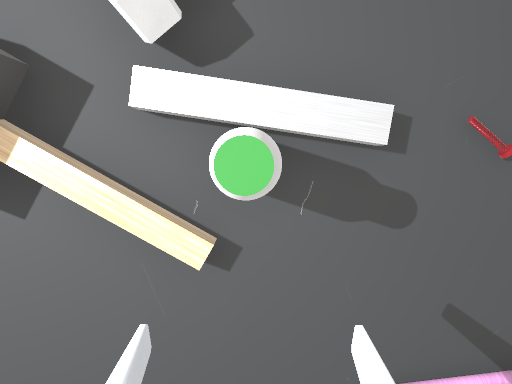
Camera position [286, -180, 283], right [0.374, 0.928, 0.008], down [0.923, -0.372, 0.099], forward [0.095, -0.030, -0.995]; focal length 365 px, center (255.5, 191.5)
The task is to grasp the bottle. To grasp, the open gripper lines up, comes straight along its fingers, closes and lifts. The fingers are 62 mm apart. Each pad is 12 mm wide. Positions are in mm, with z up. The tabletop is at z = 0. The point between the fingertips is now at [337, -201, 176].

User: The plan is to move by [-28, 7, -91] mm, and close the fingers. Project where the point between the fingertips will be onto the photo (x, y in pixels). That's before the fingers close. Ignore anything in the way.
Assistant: [244, 204]

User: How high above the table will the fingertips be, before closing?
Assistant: 86 mm

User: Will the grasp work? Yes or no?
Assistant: No

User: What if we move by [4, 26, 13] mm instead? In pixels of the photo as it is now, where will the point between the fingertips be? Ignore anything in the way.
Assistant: [346, 339]

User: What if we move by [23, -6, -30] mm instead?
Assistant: [259, 356]

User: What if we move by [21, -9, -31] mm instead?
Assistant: [250, 351]
